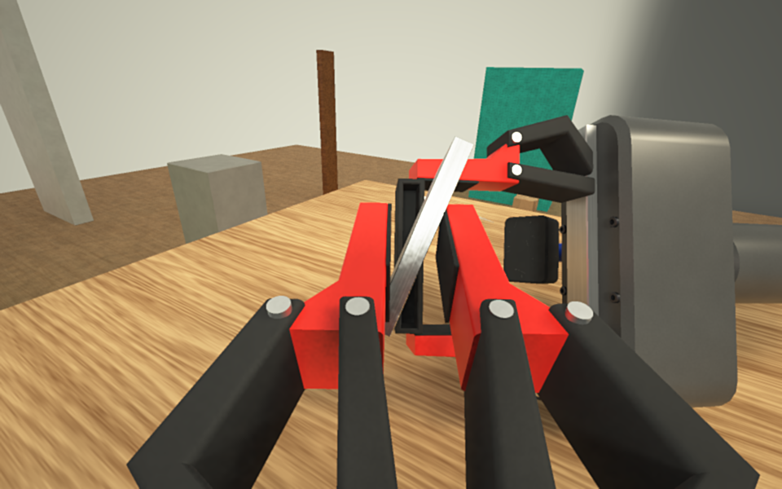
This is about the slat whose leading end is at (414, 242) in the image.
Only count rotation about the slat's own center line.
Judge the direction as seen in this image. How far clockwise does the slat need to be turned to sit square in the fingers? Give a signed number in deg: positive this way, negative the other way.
-23
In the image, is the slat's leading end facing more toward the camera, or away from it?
away
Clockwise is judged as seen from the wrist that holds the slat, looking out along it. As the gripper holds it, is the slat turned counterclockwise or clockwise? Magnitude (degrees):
clockwise, 23°
